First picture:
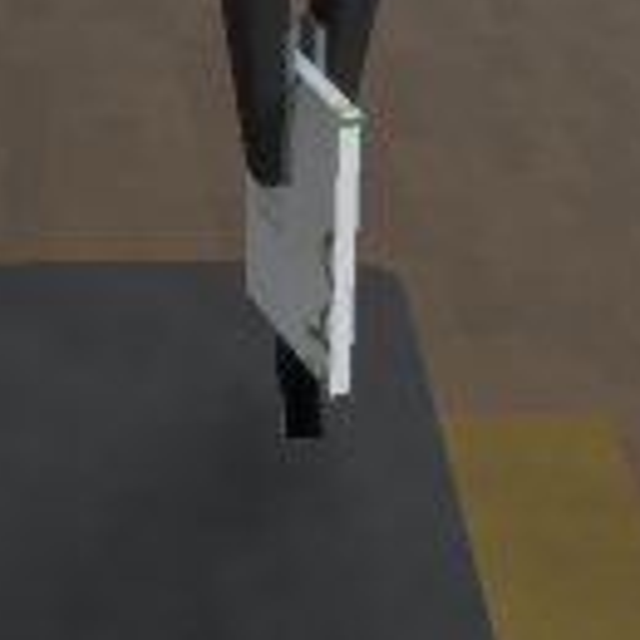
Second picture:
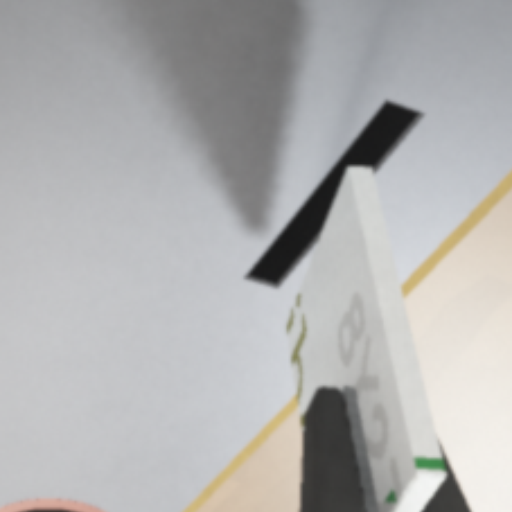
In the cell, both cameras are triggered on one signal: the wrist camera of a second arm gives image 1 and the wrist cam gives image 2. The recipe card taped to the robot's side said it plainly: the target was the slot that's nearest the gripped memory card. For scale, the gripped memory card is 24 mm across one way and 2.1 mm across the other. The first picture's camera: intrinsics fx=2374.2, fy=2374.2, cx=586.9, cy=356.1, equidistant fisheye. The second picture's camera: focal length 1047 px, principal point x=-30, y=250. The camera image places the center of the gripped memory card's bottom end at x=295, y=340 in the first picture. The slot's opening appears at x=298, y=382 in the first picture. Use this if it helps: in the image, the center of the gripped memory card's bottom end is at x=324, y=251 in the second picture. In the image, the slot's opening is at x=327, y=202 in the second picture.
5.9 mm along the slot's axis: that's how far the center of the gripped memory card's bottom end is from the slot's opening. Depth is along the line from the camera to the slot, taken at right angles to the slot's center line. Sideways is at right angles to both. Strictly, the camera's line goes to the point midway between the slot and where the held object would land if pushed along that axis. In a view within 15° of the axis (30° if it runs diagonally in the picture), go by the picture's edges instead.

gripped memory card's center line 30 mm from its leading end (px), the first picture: x=303, y=84
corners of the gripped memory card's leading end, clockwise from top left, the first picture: x=245, y=291, x=262, y=287, x=348, y=393, x=330, y=397
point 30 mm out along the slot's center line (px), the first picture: x=305, y=122
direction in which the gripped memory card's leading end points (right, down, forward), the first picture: [-0.08, 0.86, 0.50]
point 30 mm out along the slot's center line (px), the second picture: x=399, y=441
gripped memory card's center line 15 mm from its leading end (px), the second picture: x=347, y=374
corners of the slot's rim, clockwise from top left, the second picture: x=387, y=102, x=421, y=115, x=276, y=286, x=246, y=277
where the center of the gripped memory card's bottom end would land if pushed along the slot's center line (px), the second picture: x=313, y=212
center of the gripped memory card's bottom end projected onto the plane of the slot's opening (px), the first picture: x=293, y=389

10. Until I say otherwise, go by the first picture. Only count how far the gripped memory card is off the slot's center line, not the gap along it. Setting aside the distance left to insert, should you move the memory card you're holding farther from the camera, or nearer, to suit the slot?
Farther

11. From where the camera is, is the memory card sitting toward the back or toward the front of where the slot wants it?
front

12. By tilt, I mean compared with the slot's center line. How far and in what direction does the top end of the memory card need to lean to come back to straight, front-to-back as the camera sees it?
5.2° away from the camera

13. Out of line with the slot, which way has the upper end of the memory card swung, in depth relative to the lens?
Toward the lens

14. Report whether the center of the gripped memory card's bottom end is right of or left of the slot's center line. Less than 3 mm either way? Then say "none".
none

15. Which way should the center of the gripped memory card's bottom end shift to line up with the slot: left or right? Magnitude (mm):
0 mm

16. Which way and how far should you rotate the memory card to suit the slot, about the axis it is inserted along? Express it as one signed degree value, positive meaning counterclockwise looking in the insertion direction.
-19.1°

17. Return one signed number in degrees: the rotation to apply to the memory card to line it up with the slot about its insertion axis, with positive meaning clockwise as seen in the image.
19.1

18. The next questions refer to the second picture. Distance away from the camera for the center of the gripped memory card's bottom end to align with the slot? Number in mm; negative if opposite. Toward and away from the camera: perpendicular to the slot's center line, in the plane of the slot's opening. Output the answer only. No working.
-1

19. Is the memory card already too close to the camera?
No
